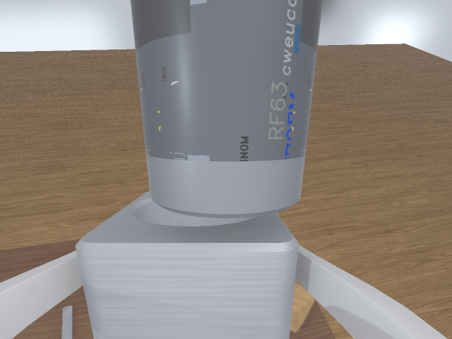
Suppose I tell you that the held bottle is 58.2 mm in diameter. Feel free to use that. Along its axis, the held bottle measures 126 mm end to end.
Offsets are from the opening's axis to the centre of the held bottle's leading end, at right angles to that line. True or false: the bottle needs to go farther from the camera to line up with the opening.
True
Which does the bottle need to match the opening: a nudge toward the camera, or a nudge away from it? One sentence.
It needs a nudge away from the camera.
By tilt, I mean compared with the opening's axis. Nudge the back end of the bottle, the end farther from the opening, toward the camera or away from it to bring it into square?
Away from it
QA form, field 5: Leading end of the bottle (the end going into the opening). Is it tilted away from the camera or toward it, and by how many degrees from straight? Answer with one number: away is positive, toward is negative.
2°
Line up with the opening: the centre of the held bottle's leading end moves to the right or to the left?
left
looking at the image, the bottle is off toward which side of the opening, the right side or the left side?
the right side
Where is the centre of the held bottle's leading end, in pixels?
(225, 196)
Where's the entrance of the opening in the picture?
(199, 204)
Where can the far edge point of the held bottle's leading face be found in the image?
(222, 183)
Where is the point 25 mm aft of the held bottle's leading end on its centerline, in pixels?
(225, 130)
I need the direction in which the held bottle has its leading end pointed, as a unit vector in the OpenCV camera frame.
[0.00, 0.94, 0.35]
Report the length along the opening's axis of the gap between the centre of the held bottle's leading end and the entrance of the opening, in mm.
10 mm
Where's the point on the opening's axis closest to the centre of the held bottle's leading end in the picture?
(198, 185)
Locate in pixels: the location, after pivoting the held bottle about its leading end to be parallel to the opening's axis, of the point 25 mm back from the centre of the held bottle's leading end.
(225, 130)
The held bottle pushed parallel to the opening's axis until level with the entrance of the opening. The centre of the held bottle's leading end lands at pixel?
(225, 220)
